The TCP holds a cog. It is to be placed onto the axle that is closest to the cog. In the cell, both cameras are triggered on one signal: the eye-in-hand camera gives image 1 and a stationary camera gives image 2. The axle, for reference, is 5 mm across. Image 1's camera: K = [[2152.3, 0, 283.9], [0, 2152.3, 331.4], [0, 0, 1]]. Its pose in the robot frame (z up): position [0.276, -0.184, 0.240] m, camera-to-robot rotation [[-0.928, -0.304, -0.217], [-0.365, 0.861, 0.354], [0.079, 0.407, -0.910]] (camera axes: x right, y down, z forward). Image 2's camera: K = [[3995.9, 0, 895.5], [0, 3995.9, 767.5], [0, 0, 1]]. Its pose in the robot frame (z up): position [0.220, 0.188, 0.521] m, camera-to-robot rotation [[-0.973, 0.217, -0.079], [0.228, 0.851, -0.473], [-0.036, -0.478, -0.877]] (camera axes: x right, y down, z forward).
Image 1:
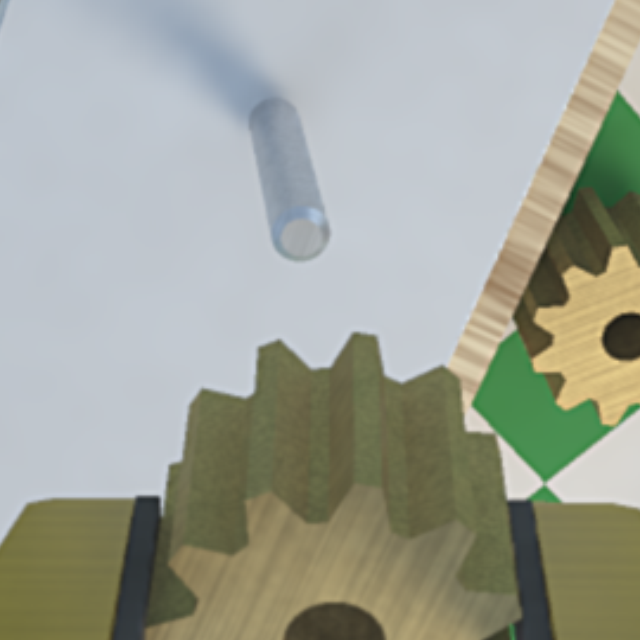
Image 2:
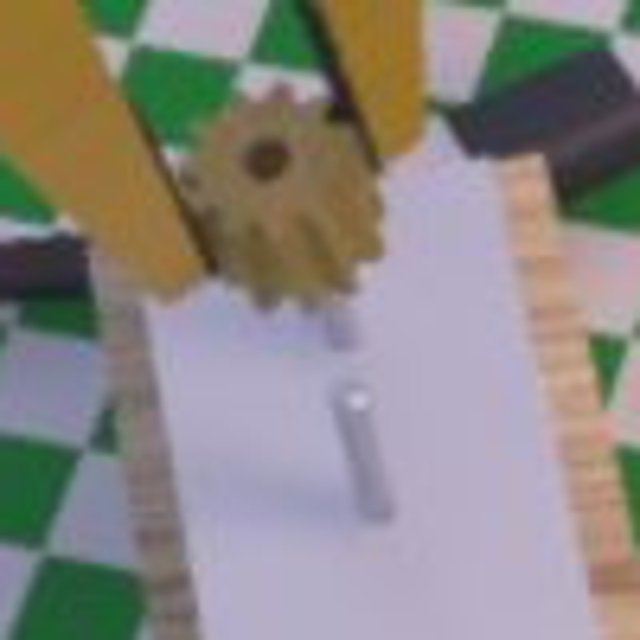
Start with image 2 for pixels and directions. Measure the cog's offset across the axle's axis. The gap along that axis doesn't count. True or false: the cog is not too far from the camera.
True
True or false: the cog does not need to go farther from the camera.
False
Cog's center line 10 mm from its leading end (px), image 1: (335, 560)
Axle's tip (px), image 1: (301, 237)
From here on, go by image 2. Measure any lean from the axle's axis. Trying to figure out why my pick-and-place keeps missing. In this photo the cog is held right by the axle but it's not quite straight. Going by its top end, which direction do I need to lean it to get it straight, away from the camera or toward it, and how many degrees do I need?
Away from the camera, 5°
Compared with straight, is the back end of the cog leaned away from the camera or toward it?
Toward the camera
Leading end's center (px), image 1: (335, 479)
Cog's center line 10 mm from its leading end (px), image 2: (283, 198)
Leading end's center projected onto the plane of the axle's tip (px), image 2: (349, 408)
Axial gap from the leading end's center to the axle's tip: 38.4 mm
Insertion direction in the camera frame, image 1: [-0.08, -0.41, 0.91]
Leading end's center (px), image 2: (301, 238)
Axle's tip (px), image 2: (346, 392)
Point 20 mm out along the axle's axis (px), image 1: (324, 335)
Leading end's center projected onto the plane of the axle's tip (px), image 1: (289, 264)
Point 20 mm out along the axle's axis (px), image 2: (322, 307)
